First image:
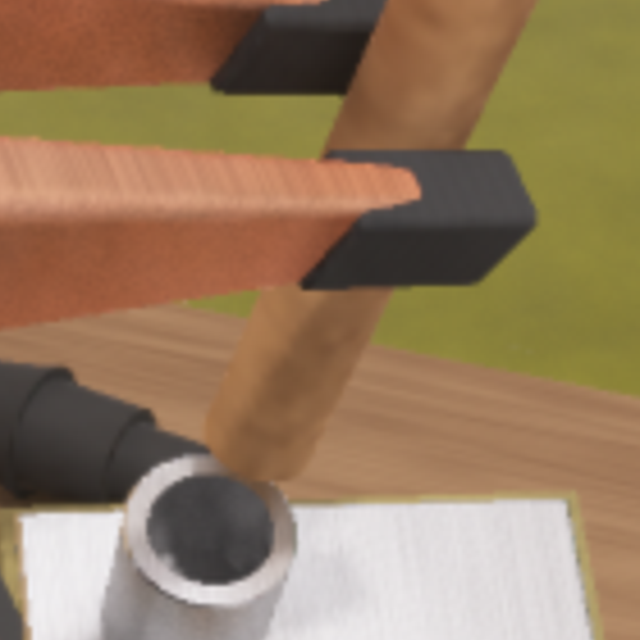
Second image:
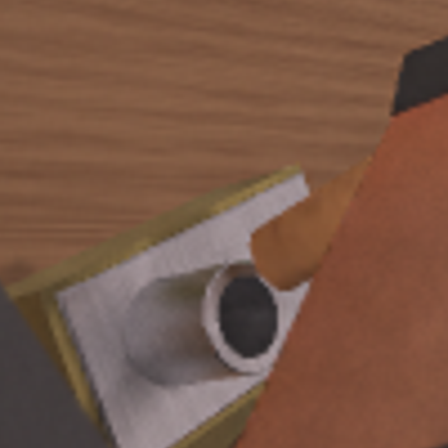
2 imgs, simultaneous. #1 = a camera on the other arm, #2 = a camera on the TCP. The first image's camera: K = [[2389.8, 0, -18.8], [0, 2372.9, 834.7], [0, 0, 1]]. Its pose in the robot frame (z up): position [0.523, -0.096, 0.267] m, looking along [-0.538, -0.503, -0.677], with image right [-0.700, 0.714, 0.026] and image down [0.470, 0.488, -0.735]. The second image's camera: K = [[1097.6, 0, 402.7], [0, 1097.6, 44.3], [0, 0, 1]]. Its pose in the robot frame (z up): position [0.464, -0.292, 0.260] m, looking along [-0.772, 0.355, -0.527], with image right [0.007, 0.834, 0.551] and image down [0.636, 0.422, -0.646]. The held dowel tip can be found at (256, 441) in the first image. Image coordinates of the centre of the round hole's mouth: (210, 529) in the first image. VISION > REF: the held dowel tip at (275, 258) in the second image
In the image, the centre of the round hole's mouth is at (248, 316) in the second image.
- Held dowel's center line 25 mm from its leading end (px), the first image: (337, 267)
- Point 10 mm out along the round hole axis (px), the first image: (224, 482)
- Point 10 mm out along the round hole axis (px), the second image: (289, 308)
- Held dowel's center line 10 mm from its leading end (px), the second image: (317, 232)
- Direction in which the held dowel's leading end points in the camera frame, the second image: [-0.76, 0.52, 0.39]
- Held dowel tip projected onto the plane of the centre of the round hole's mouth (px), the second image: (252, 264)
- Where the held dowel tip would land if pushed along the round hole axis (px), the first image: (248, 468)
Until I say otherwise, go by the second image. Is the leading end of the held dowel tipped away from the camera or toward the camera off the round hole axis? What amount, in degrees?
8° toward
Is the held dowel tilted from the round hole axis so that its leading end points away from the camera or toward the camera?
Toward
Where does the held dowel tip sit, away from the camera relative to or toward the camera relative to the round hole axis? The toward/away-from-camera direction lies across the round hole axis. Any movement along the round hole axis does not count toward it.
Away
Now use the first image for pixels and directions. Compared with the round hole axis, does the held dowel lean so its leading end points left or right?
Left
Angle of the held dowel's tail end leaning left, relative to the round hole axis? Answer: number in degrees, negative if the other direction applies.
-6
